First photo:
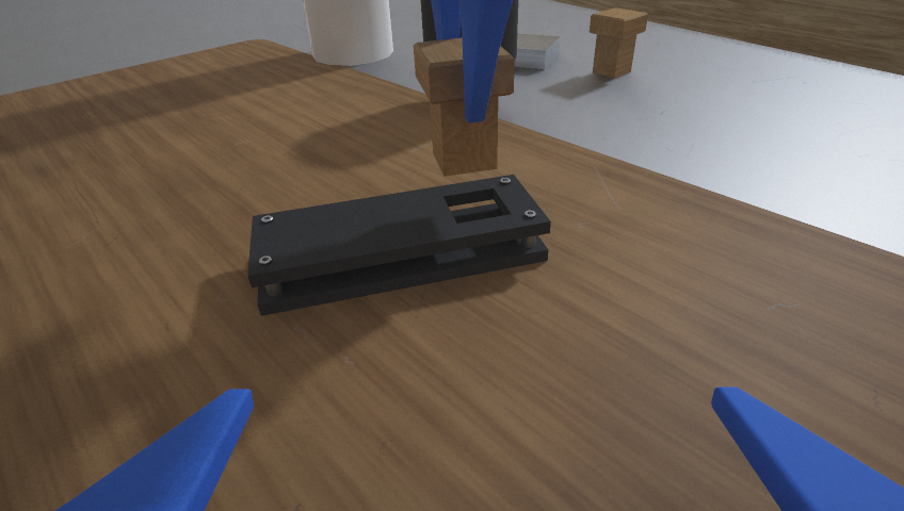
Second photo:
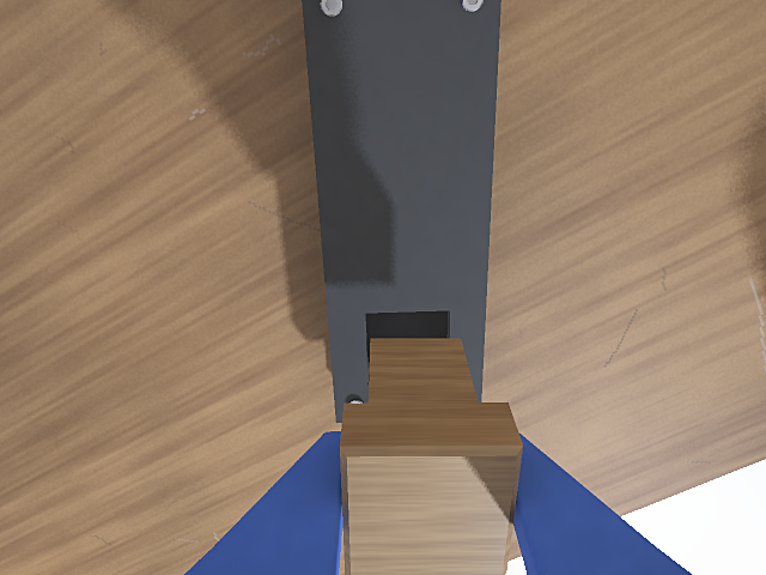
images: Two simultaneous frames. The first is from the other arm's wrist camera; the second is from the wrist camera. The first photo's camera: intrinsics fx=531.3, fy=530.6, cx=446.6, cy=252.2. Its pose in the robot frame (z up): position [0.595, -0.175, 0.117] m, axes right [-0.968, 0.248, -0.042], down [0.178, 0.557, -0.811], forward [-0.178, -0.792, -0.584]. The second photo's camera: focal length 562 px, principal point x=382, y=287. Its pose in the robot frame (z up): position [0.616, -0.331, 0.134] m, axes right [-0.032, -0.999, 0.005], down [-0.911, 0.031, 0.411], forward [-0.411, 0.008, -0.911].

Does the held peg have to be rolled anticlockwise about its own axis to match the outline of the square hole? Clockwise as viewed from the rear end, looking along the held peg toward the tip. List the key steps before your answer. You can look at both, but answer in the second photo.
Across its tip, its midline runs from x=370, y=376 to x=458, y=376
Matched to the square hole, that would run from x=370, y=378 to x=458, y=375
So it's rolled about 2° clockwise
=> yes
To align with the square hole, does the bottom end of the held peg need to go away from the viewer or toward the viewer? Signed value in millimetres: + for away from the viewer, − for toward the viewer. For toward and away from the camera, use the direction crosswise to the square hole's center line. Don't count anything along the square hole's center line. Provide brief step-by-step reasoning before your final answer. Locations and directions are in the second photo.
The second photo: tip at x=414, y=376, square hole at x=407, y=349
The first photo: tip at x=464, y=161, square hole at x=476, y=205
Let g be the gap along the axis, d the offset away from the second photo's camera, and s the offset to the right in the second photo
s ≈ 0.9 mm
In the second photo it looks 5.8 mm out along the axis: 0.51 g + 0.86 d - 0.01 s = 5.8
In the first photo it looks 15.2 mm out along the axis: 0.86 g + 0.18 d + 0.48 s = 15.2
Solving: g = 18.0 mm, d = -3.9 mm
=> 3.9
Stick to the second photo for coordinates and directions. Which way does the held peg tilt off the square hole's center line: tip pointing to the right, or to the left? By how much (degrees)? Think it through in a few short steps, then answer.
Tip at x=414, y=376
30 mm back along its center line: x=425, y=481
If it were straight, that would be at x=425, y=481
The difference has a component of 0.0 px to the left
At about 6.3 px/mm, that's 0.0 / 6.3 = 0.0 mm
Its rear end leans asin(0.0 / 30) = 0° that way
=> 0°
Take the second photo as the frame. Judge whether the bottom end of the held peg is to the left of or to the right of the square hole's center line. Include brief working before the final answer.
Tip at x=414, y=376, square hole at x=407, y=349
Gap along the axis ≈ 18.0 mm
Pushed straight in, it lands at x=410, y=334
Its miss has a component of 3.7 px to the right
Scale that way ≈ 4.2 px/mm
Offset = 3.7 / 4.2 = 0.9 mm
=> right
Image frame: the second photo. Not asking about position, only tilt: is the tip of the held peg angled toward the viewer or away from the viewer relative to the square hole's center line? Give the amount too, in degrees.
0°
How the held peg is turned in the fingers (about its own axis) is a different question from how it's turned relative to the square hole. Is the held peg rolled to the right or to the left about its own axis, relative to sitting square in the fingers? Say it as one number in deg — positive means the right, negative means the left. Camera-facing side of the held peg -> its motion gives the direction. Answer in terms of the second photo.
0
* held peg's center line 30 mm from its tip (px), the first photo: x=461, y=73
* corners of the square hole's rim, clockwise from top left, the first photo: x=443, y=196, x=493, y=188, x=511, y=214, x=457, y=223
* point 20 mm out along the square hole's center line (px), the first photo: x=475, y=154
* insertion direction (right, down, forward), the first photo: [0.04, 0.81, 0.58]
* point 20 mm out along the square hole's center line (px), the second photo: x=412, y=398
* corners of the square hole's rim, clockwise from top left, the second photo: x=364, y=313, x=450, y=310, x=448, y=382, x=368, y=385
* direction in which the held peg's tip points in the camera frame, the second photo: [-0.01, -0.41, 0.91]
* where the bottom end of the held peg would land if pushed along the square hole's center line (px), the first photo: x=465, y=206
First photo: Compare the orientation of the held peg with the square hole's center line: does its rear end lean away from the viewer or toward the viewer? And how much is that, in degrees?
0°
